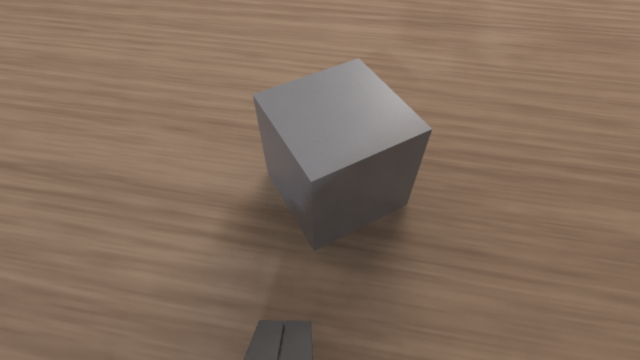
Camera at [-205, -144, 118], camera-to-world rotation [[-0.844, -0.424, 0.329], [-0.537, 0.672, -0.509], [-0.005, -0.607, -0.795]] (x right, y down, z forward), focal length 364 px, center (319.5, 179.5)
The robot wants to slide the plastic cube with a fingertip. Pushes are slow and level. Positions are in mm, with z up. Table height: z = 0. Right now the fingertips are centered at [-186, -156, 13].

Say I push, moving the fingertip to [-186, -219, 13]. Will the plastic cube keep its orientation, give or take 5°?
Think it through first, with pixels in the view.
The push goes from [285, 355] to [390, 192].
In the view, it goes mostly up.
The center of mass is at [336, 154]. Projected to the push's height, it's at [335, 166].
The push's line passes right of the center of mass.
Pushing up, right of the center of mass, turns it counterclockwise.
Answer: No.
